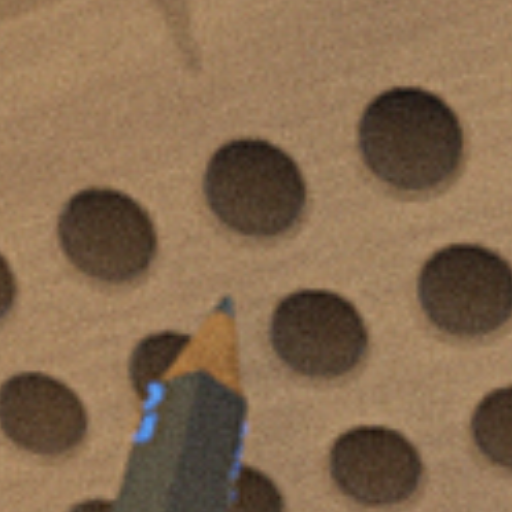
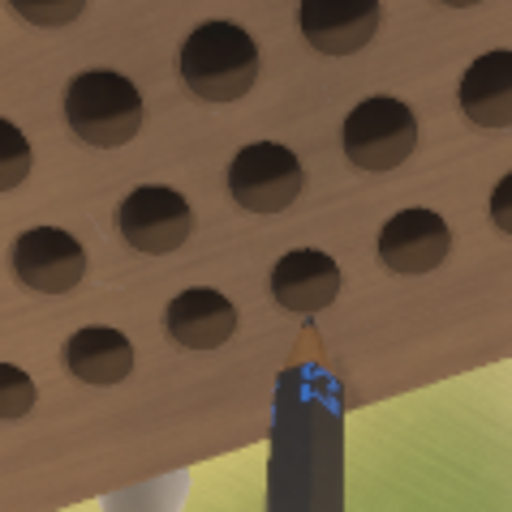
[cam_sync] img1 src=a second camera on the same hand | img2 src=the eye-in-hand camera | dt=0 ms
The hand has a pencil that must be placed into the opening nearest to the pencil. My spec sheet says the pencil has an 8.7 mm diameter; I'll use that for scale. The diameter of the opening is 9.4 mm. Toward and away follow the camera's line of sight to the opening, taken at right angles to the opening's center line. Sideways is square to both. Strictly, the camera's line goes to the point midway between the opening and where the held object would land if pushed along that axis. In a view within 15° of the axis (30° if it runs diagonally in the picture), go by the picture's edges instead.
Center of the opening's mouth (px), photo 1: (252, 192)
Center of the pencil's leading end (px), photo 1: (227, 299)
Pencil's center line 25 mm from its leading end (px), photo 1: (184, 464)
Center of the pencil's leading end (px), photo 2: (309, 318)
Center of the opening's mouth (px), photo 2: (306, 284)
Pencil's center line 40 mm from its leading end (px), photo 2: (303, 501)
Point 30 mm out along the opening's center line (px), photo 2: (319, 409)
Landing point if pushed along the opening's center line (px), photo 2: (303, 262)
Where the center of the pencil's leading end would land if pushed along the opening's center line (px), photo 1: (258, 225)
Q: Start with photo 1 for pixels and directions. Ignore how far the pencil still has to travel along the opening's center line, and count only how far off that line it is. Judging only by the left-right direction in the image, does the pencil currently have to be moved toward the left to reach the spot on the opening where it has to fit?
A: Yes
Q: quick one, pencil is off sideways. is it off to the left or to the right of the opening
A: to the right
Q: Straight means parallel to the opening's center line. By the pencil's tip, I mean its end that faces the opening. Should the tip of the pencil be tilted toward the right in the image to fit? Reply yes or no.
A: yes
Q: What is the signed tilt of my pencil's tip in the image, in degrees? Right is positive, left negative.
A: -4°
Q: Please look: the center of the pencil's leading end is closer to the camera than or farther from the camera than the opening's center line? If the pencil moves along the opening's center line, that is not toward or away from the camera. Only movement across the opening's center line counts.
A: Farther
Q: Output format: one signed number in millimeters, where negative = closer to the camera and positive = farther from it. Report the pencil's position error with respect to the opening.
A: 2.7
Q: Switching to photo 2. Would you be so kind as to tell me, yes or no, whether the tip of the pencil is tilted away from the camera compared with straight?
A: Yes
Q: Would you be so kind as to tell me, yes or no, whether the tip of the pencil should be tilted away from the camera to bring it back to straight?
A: No
